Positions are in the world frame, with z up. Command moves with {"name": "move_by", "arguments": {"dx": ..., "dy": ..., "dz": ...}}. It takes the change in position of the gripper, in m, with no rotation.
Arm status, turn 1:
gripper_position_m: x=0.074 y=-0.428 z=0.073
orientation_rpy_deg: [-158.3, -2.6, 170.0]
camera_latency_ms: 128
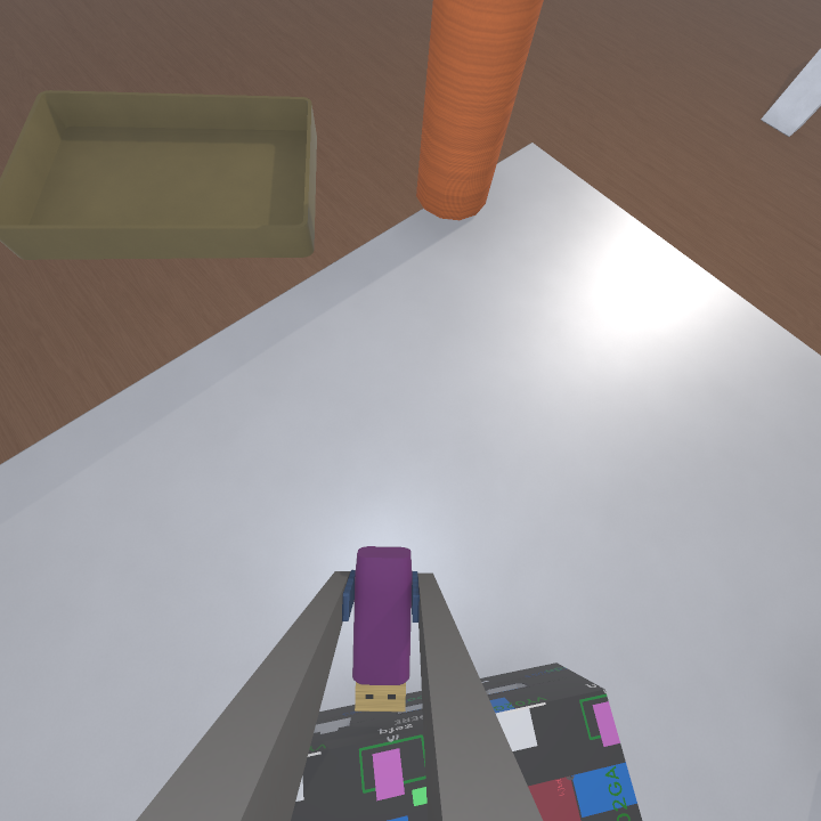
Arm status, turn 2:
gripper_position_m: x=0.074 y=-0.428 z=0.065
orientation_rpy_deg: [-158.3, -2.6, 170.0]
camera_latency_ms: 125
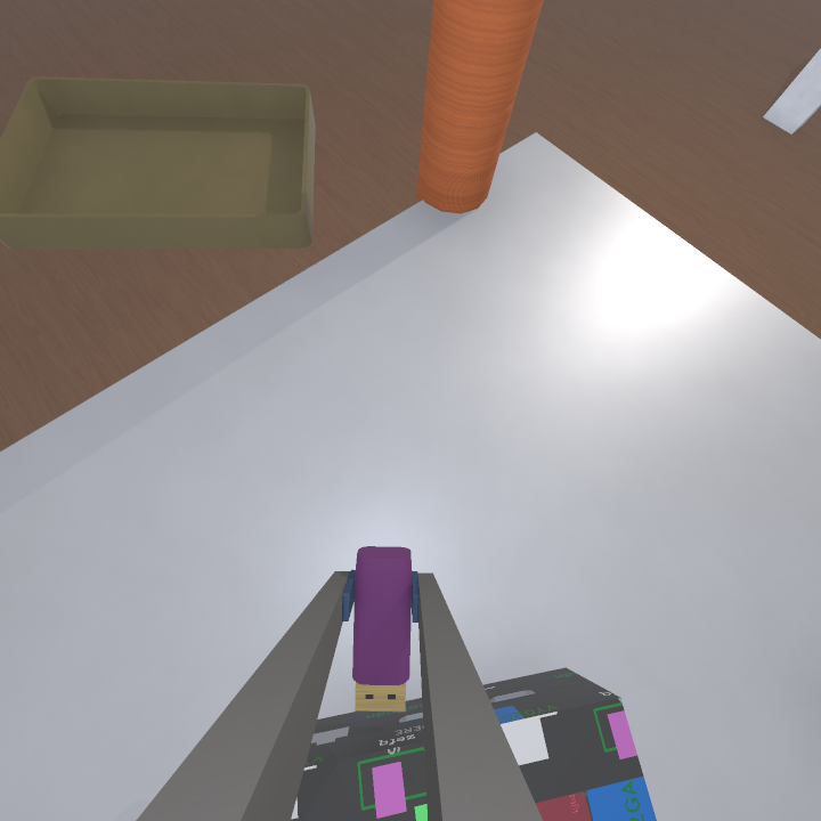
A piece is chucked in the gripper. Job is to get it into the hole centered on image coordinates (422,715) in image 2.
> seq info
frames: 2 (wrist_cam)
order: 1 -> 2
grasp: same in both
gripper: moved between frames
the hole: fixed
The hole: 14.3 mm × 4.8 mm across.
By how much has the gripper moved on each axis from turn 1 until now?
x=0.000 y=0.000 z=-0.008

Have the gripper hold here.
{"name": "move_by", "arguments": {"dx": 0.000, "dy": 0.000, "dz": 0.000}}
